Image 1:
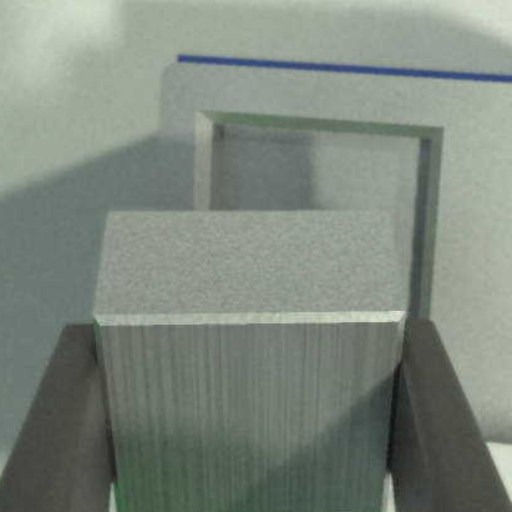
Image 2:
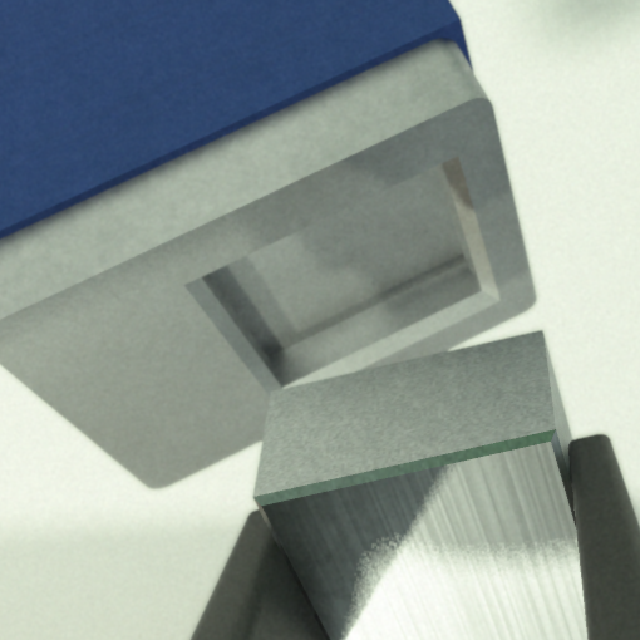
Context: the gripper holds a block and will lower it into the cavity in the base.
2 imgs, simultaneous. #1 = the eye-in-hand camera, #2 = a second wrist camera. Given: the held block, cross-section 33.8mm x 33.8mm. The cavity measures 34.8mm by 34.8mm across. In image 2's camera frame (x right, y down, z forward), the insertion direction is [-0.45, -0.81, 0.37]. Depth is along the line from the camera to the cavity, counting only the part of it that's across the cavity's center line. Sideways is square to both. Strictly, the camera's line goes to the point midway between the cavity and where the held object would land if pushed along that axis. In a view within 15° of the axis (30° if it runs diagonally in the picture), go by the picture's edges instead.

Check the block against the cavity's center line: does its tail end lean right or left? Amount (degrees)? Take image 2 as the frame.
16.1 degrees left

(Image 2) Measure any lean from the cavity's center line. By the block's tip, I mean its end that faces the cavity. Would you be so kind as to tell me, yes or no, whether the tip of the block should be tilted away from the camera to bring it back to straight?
No

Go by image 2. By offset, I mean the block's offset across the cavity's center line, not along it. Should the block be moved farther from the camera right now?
Yes

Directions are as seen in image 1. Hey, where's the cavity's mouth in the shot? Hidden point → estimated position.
(311, 244)

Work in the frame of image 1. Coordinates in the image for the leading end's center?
(251, 314)

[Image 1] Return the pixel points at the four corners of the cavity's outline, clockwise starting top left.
(208, 123), (429, 139), (413, 364), (200, 342)

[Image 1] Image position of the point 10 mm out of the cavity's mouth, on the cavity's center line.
(295, 252)

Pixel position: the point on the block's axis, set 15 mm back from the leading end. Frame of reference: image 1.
(252, 393)

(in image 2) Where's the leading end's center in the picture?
(444, 460)

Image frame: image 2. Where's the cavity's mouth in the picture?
(360, 294)

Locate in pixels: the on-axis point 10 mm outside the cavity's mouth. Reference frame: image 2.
(387, 348)

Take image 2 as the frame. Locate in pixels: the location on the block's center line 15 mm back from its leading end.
(445, 540)

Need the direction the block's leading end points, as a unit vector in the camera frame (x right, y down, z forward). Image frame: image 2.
[-0.09, -0.63, 0.77]

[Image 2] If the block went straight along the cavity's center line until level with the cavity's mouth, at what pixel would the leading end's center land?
(350, 274)

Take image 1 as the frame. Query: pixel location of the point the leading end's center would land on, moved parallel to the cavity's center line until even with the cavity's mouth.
(309, 278)

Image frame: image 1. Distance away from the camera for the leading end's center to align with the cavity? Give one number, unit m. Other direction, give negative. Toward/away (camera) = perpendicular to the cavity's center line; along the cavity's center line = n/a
-0.0030

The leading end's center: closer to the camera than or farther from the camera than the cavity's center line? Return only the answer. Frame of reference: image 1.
farther

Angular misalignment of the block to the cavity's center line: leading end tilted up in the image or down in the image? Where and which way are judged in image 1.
up

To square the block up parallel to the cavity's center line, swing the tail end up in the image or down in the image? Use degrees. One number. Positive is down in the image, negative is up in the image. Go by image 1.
-33.2
